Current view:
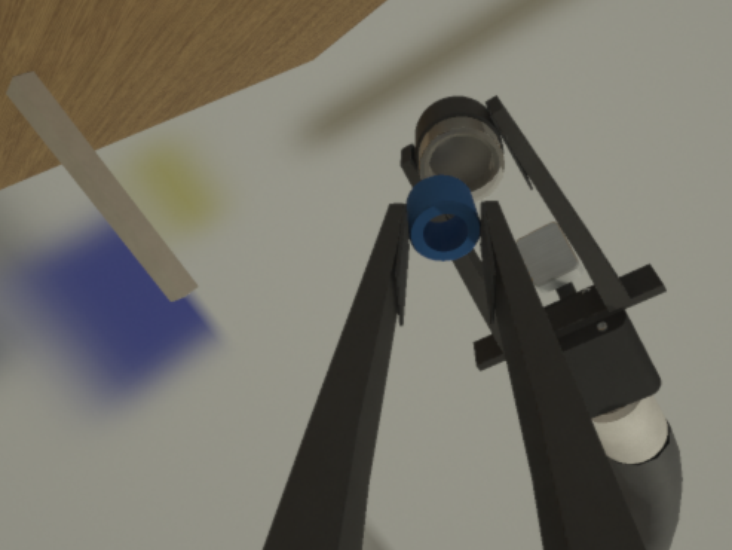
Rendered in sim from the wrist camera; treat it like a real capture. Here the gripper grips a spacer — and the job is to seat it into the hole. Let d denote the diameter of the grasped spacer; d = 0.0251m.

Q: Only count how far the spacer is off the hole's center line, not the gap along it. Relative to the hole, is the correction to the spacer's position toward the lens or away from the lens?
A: Toward the lens
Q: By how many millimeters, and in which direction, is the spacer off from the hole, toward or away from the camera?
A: 4.4 mm away from the camera
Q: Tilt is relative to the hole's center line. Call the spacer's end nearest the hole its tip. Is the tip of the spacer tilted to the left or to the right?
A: The tip is tilted to the left.
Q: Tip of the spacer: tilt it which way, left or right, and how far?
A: 4° to the right
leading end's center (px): [439, 204]
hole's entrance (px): [462, 168]
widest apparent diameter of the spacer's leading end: 67 px
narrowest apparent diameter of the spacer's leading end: 57 px
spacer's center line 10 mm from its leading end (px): [442, 219]
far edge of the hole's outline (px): [465, 196]
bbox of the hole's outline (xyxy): [429, 137, 494, 196]
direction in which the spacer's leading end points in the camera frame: [-0.11, -0.54, 0.84]
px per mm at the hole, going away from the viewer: 2.3
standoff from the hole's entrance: 18.4 mm
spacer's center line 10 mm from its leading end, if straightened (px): [440, 219]
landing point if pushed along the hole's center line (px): [437, 181]
